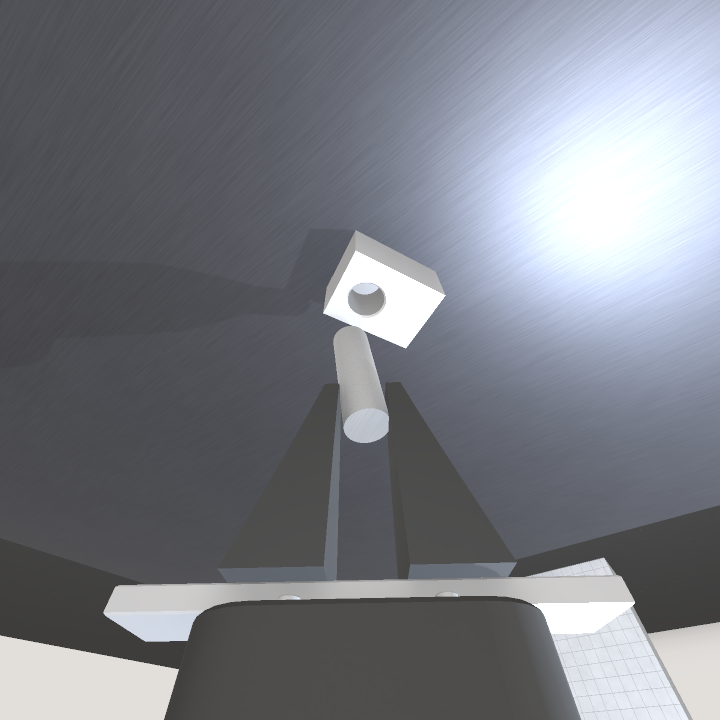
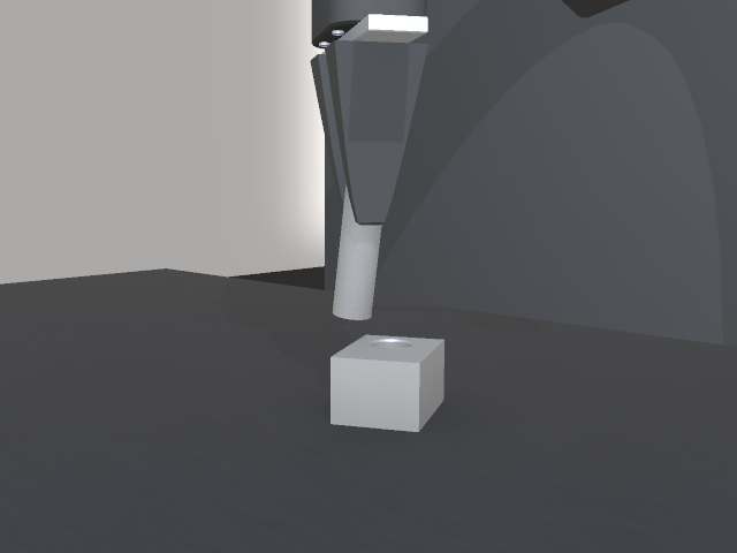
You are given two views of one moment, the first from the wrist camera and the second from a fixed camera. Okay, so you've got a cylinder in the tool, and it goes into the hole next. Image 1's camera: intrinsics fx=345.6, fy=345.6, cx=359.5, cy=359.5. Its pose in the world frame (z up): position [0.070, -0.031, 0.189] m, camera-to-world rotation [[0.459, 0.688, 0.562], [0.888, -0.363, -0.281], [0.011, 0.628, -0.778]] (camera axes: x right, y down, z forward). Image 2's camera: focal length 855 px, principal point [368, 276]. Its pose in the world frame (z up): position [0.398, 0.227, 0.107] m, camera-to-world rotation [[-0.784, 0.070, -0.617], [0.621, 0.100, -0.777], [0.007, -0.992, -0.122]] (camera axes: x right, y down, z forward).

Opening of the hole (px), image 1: [366, 300]
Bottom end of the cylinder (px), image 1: [350, 340]
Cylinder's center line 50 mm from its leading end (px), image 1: [362, 403]
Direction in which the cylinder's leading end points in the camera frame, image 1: [-0.12, -0.56, 0.82]
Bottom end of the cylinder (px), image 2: [351, 314]
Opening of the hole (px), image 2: [391, 343]
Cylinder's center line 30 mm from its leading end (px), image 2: [358, 250]
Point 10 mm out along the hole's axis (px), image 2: [391, 322]
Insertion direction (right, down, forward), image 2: [-0.01, 0.99, 0.12]
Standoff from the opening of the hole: 12.5 mm
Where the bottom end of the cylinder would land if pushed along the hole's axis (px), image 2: [351, 341]
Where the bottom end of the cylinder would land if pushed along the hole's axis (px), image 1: [350, 327]

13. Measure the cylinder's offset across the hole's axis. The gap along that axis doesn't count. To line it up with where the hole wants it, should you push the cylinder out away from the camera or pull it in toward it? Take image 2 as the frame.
Pull in

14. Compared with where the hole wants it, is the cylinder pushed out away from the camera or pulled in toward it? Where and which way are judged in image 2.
Pushed out

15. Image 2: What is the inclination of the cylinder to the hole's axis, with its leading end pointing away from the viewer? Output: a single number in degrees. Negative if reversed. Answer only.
+5

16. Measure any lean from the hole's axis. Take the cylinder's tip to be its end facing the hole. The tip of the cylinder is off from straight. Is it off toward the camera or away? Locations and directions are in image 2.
away
